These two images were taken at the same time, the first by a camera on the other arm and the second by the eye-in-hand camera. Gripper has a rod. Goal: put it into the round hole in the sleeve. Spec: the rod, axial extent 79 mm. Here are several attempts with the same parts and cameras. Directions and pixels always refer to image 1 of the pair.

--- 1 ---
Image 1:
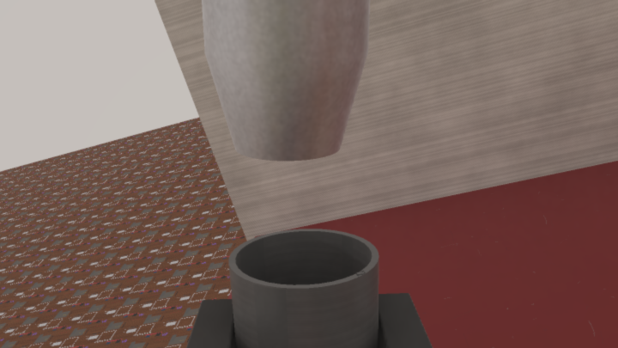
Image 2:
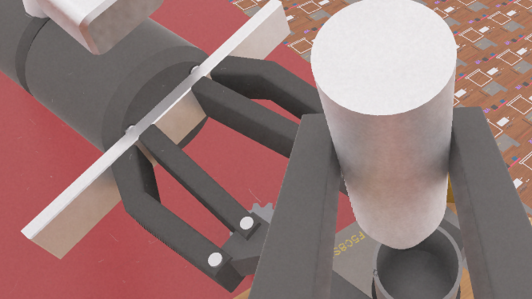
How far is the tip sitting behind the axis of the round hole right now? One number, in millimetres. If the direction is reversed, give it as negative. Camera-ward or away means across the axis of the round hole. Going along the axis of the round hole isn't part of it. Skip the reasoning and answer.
-7.1

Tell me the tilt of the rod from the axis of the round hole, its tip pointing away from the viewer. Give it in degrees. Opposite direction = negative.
1
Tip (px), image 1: (287,147)
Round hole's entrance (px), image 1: (303,255)
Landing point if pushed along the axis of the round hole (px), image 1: (293,271)
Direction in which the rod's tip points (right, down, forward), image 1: [0.01, 0.92, 0.39]

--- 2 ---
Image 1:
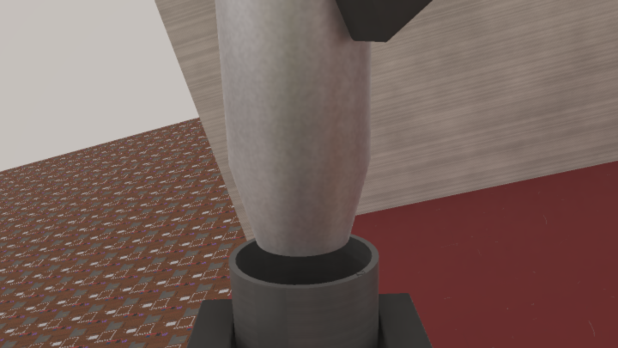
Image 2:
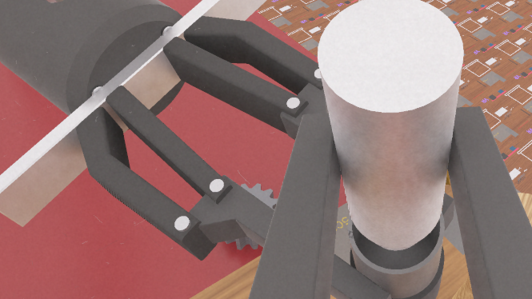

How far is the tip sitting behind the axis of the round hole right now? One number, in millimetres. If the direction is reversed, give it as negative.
0.0

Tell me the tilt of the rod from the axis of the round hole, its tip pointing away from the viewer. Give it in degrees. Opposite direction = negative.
0
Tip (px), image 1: (302,238)
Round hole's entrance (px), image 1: (303,255)
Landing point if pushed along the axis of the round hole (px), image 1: (303,255)
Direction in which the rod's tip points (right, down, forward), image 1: [0.04, 0.92, 0.38]

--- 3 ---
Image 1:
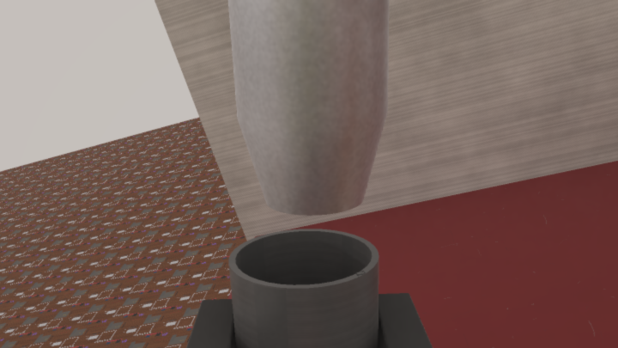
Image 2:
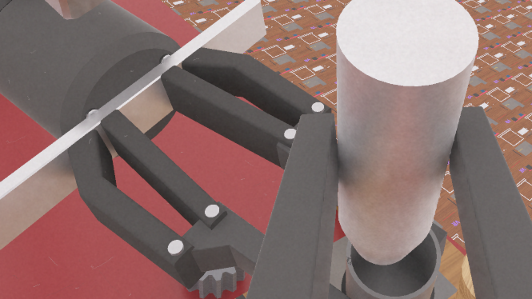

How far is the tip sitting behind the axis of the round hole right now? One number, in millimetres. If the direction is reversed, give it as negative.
-3.0

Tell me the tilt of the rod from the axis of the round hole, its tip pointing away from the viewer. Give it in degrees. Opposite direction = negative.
0
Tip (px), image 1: (314,199)
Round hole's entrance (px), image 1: (303,255)
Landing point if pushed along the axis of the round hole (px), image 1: (316,261)
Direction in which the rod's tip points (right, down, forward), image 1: [0.04, 0.92, 0.38]
